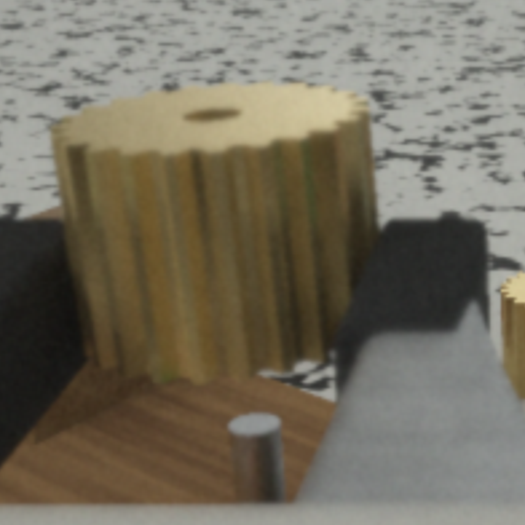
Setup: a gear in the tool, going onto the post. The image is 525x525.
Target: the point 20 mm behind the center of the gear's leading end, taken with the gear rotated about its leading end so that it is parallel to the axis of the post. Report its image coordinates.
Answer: (221, 119)
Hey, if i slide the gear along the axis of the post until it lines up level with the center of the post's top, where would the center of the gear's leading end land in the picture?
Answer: (247, 438)
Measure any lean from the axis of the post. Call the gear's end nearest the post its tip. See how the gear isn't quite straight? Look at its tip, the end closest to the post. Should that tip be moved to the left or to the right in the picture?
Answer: Left
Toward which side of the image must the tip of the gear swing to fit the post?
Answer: Left
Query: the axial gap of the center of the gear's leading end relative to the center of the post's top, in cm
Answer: 1.17 cm
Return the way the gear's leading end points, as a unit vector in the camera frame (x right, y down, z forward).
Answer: [0.04, 0.94, 0.34]
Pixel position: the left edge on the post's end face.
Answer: (228, 426)
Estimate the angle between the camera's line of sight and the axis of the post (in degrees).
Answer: 66°
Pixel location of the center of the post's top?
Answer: (254, 423)
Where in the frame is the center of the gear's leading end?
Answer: (238, 325)
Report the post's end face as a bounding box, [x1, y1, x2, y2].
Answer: [228, 413, 280, 434]
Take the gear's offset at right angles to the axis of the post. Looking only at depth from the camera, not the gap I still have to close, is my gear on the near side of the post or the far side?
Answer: It's on the near side.
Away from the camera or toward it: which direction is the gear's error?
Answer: Toward the camera.
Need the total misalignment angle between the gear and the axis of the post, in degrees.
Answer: 2°
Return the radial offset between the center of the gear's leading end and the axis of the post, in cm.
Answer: 0.35 cm
